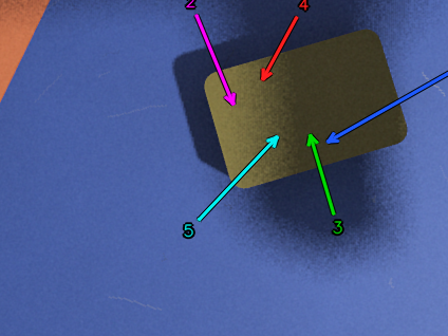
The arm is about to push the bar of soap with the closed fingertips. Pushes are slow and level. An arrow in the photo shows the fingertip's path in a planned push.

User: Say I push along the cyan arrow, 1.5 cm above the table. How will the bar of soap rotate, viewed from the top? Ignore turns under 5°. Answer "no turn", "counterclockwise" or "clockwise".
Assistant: no turn
